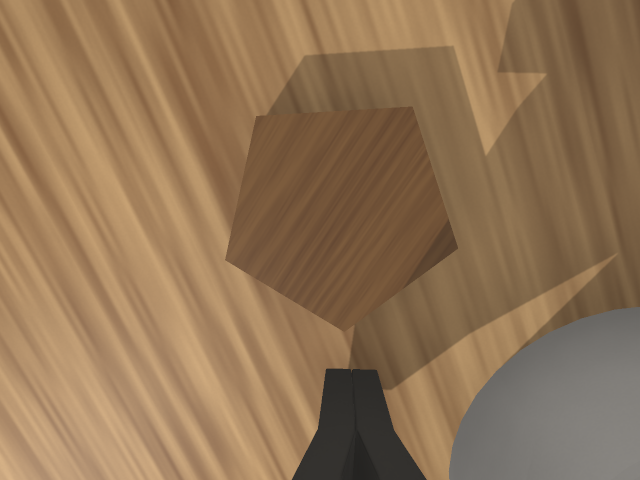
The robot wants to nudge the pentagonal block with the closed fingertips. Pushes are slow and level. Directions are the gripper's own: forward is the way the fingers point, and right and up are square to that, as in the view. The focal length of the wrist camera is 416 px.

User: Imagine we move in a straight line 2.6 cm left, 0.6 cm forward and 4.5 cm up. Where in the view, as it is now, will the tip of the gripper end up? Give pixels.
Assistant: (273, 269)

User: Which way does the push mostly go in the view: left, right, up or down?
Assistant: up

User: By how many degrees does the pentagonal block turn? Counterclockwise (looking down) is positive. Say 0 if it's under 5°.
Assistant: -27
